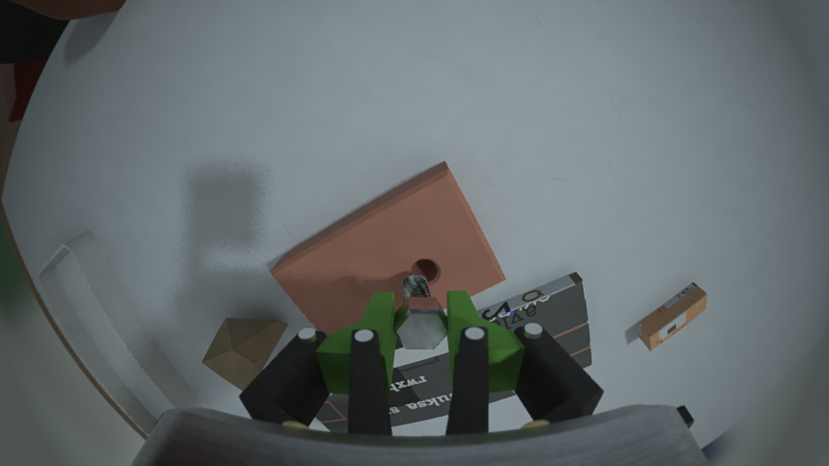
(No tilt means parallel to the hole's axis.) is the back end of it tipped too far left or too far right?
right
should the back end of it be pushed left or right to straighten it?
left
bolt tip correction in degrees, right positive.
5
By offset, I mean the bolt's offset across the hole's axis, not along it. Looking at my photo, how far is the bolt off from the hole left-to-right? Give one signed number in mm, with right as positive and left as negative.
-3 mm
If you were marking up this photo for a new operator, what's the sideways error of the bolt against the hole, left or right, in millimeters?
Left, 3 mm
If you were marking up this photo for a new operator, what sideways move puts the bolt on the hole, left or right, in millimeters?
Right, 3 mm
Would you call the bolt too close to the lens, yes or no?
No
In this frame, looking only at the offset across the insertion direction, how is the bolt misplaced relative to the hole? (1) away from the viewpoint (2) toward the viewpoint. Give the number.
1
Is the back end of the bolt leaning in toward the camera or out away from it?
toward
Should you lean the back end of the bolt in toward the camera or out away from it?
away
